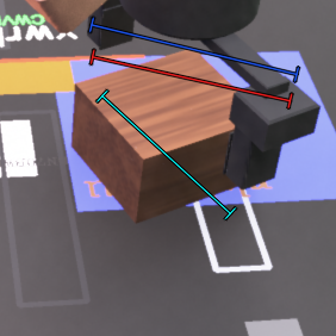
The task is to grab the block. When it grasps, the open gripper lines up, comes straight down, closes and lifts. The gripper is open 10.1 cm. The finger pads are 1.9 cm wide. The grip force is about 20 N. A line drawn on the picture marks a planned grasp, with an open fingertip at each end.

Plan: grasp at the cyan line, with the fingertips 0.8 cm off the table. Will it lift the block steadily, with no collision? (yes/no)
yes
